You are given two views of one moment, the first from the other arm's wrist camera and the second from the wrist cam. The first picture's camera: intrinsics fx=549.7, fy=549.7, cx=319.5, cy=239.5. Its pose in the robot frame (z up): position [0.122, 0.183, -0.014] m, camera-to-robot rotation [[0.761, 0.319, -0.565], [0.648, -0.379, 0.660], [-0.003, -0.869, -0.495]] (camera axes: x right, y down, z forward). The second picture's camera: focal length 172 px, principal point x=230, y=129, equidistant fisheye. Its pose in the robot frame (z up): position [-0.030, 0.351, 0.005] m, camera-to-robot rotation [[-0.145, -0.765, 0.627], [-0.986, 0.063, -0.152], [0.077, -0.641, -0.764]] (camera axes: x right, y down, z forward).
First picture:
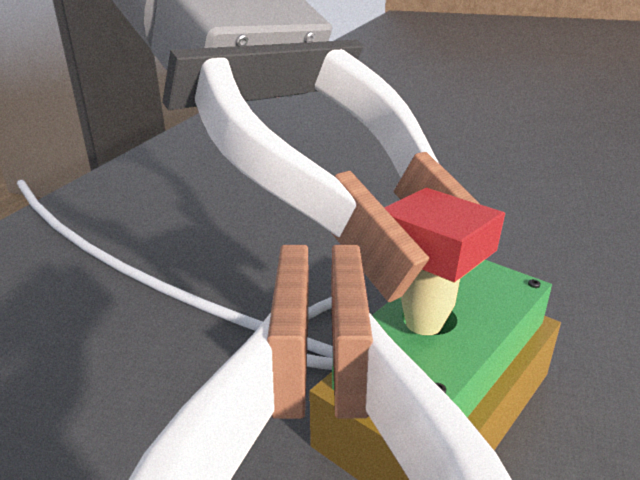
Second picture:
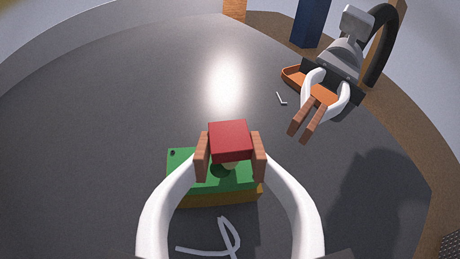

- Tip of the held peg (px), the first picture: x=423, y=324
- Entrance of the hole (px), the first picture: x=429, y=317
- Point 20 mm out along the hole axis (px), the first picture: x=434, y=273
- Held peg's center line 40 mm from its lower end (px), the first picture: x=439, y=226
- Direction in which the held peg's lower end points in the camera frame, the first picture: [-0.05, 0.89, 0.45]
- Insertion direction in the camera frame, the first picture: [0.00, 0.87, 0.49]
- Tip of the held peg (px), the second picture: x=229, y=163
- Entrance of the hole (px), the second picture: x=220, y=168
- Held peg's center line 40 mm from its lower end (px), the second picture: x=229, y=139
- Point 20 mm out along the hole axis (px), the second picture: x=221, y=157
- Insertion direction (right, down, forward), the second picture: [-0.08, 0.64, 0.76]
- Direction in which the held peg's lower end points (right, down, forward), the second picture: [0.00, 0.64, 0.77]
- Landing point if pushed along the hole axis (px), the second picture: x=229, y=165
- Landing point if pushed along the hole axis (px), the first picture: x=422, y=331

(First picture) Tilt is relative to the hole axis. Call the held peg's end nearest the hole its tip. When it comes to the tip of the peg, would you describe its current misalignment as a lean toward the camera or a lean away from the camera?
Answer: Toward

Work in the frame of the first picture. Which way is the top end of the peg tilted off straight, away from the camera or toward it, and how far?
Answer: Away from the camera, 4 degrees

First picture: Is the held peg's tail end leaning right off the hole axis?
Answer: Yes

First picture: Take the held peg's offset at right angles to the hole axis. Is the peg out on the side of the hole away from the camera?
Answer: No
